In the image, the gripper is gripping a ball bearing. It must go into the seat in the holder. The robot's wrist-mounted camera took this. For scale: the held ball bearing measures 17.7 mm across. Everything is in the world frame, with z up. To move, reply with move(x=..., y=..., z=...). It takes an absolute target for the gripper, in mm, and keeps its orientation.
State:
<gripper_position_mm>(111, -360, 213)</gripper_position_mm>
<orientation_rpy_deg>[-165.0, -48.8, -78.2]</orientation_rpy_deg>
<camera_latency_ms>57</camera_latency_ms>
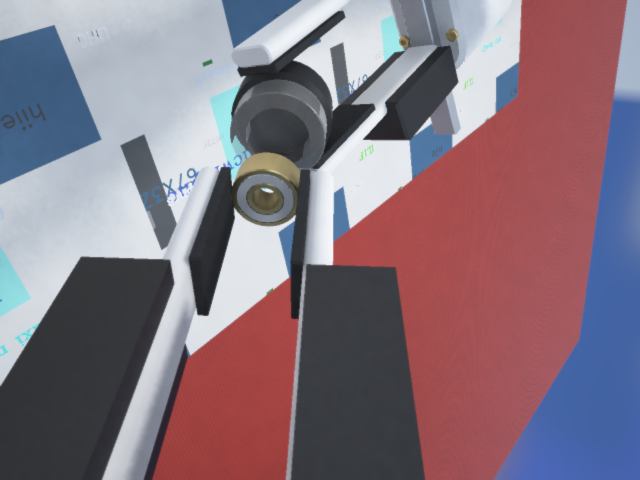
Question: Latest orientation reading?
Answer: [-165.0, -48.8, -78.2]
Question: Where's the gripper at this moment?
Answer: (111, -360, 213)
